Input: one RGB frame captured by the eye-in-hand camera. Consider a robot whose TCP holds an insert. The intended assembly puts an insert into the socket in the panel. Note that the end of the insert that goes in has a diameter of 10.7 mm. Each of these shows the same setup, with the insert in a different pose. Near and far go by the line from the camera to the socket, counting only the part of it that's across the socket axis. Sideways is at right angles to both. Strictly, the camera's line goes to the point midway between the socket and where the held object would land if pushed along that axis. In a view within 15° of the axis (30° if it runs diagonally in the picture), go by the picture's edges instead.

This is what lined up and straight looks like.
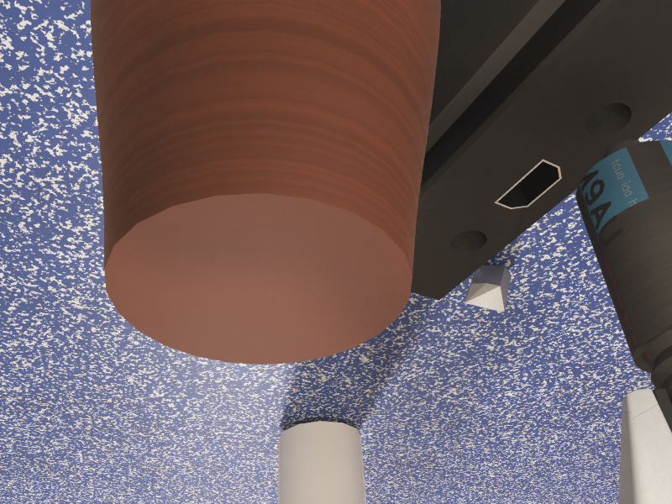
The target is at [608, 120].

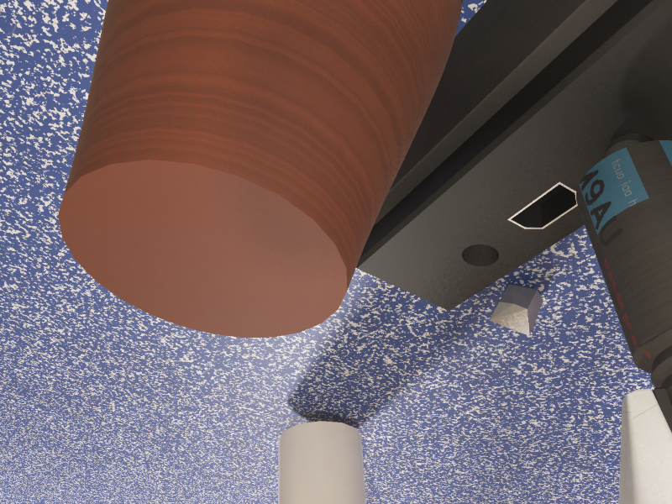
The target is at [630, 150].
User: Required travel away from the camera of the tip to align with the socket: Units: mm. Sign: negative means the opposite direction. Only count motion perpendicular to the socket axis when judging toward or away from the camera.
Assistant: 1

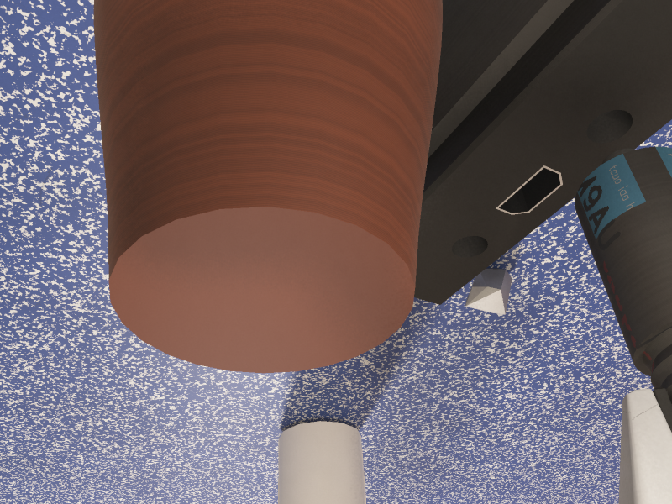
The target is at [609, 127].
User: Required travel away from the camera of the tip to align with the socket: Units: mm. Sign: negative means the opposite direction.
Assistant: -1

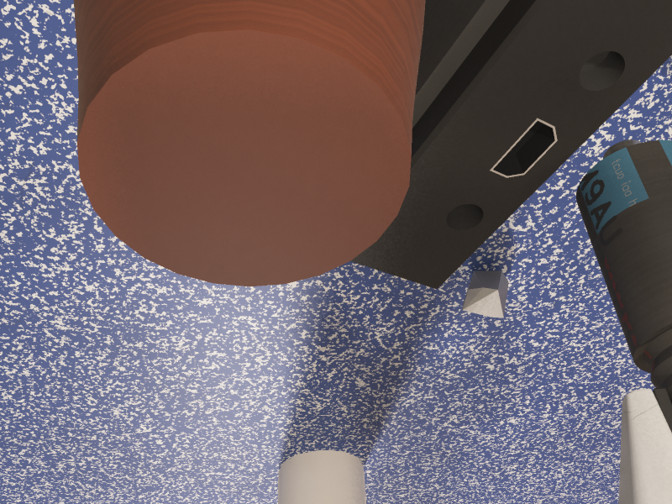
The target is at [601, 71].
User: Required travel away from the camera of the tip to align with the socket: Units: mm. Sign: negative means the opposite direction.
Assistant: -10

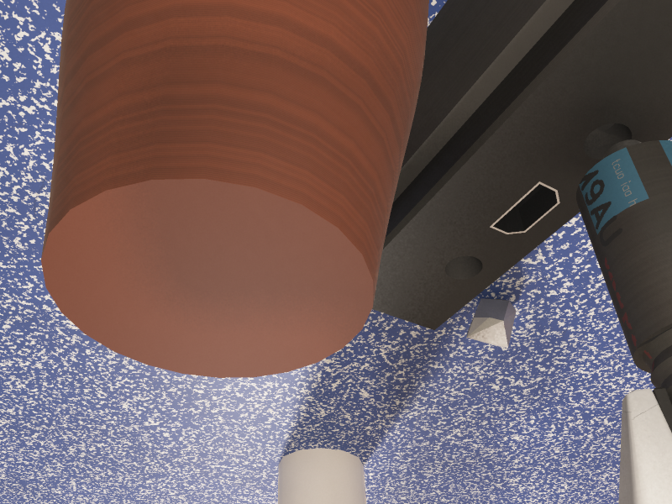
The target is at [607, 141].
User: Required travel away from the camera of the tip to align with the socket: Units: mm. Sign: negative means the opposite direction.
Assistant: -4

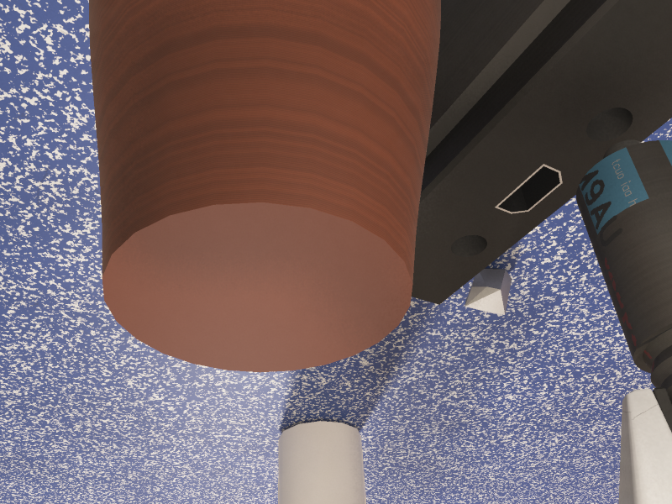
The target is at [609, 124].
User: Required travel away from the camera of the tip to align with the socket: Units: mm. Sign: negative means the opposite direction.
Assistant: 0

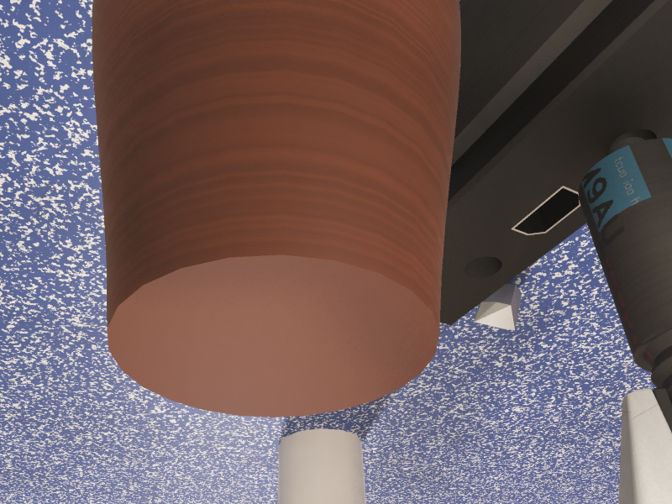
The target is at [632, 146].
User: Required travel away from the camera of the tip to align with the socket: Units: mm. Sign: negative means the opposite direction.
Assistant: 1

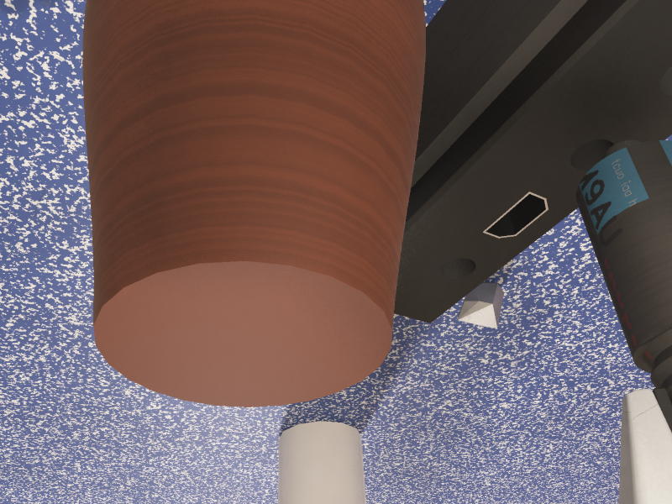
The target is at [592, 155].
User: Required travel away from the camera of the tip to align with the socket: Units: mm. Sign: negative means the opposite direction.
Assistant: 5
